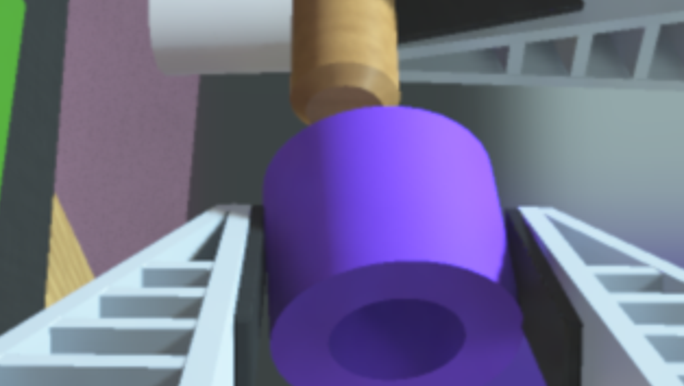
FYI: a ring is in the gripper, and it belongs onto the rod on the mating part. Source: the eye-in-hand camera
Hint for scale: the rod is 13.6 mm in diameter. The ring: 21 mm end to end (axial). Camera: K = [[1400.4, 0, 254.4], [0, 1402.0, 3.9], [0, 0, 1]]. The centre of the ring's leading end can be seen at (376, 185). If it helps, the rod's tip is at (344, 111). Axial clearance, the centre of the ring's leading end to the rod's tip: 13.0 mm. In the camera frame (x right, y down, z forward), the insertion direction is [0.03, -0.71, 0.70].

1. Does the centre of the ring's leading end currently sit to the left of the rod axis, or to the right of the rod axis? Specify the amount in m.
right, 0.0035 m
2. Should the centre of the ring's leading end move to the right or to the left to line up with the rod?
left
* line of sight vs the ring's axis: 49.0°
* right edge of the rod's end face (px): (383, 110)
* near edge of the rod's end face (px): (343, 85)
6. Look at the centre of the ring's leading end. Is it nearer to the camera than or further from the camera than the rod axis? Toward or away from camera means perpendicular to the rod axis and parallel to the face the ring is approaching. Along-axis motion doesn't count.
nearer
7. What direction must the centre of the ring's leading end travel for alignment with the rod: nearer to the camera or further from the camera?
further
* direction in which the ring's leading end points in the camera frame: [-0.03, -0.66, 0.75]
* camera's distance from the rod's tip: 17.4 cm
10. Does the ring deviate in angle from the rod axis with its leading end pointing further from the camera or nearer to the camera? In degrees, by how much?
further, 3.8°
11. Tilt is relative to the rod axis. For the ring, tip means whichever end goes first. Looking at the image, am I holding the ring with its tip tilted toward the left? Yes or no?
Yes
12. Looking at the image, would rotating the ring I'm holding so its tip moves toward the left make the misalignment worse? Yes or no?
Yes
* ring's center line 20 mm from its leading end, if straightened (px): (382, 337)
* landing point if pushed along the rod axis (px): (373, 100)
